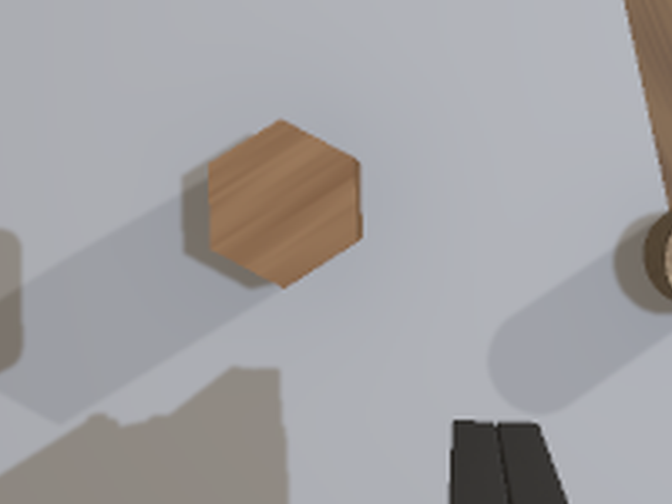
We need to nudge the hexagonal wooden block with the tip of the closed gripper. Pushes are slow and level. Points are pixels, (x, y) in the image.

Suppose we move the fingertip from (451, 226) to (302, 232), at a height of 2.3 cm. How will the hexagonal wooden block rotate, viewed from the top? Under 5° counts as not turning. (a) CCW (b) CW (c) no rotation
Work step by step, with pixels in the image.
In the image, it goes mostly left.
The center of mass is at (290, 202).
The push's line passes below the center of mass.
Pushing left, below the center of mass, turns it clockwise.
Answer: b
